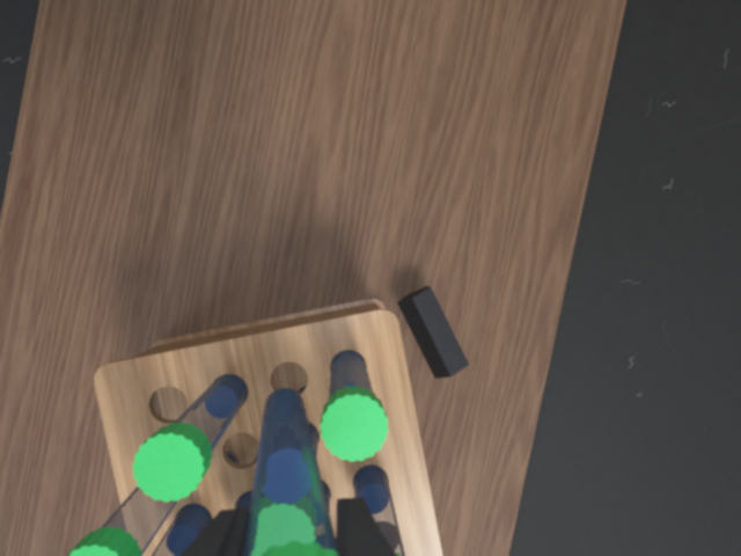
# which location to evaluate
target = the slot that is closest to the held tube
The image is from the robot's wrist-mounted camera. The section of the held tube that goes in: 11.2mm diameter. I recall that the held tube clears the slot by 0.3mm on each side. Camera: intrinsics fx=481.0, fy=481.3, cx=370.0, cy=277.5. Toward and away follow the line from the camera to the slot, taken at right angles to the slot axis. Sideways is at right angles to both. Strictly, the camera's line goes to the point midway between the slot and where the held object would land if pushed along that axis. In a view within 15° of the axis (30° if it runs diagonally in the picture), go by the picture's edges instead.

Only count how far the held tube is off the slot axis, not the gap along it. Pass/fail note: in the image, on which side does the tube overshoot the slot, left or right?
Right

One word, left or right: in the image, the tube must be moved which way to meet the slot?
left

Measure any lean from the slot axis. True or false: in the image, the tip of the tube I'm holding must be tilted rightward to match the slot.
True

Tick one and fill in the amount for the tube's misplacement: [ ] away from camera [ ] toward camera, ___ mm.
Away from camera, 4 mm

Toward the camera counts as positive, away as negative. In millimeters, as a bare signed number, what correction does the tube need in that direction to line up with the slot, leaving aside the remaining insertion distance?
4

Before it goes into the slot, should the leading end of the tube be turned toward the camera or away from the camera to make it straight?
toward
